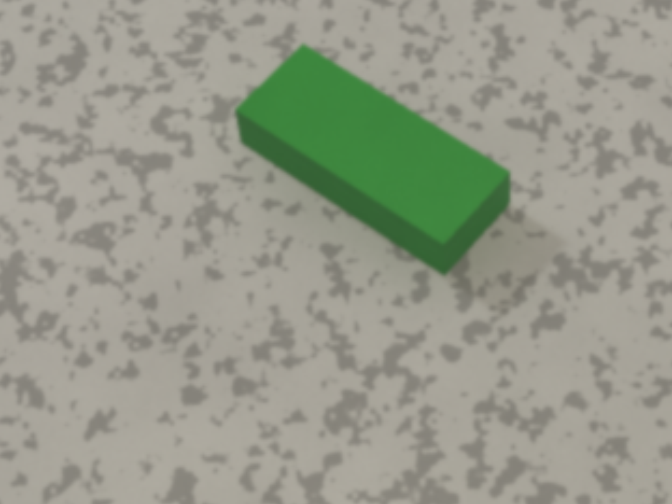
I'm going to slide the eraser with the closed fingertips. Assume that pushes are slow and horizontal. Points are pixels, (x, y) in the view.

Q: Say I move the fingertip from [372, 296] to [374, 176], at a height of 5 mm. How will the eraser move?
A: It slides, and turns counterclockwise by about 20° (seen from above).
